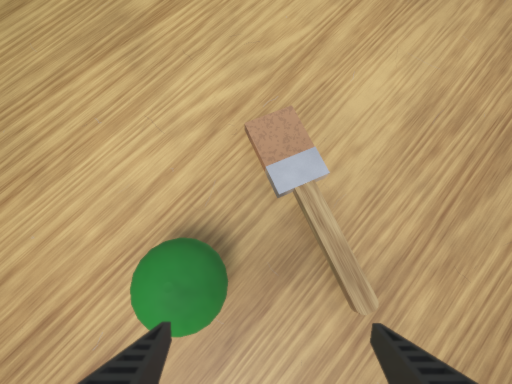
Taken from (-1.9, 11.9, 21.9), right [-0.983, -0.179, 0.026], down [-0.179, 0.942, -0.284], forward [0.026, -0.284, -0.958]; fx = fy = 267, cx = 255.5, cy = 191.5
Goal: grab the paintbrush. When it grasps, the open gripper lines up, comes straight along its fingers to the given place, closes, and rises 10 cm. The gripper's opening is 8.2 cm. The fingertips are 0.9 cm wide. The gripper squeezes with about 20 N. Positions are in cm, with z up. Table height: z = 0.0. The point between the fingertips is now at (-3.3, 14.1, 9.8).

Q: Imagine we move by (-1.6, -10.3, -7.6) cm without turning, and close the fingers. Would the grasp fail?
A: Yes
